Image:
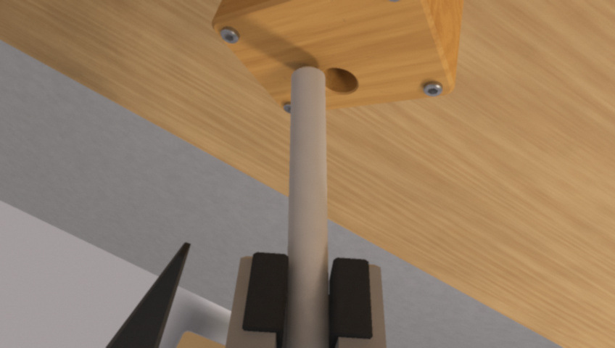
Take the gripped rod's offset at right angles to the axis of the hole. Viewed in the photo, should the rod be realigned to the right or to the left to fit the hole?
Right

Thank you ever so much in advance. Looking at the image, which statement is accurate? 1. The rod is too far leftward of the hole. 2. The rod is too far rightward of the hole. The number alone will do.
1

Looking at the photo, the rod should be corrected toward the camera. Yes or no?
No

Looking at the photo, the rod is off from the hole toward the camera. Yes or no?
Yes

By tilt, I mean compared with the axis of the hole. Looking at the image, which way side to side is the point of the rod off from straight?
Left

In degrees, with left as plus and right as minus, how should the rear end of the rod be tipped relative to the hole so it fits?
+13.6°
